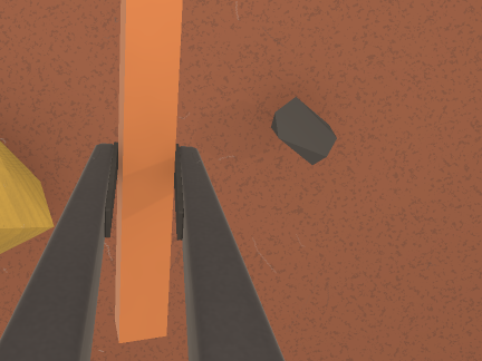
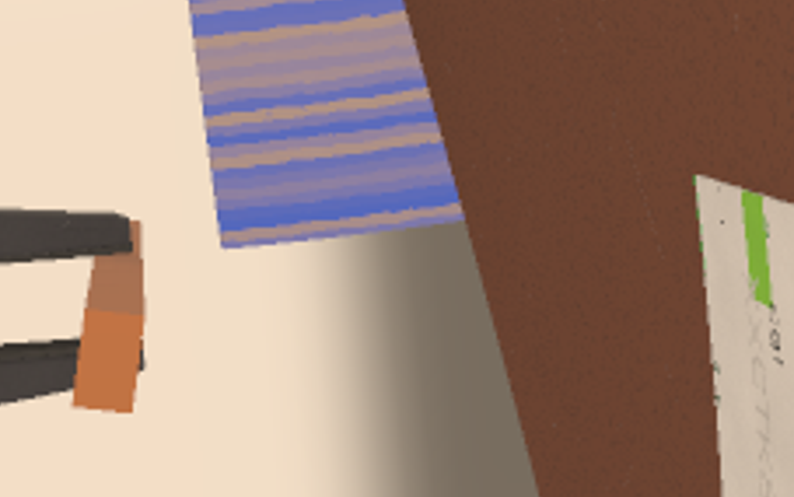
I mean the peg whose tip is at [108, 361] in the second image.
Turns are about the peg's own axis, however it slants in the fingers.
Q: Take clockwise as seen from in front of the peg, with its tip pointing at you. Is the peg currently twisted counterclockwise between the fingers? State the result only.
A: no
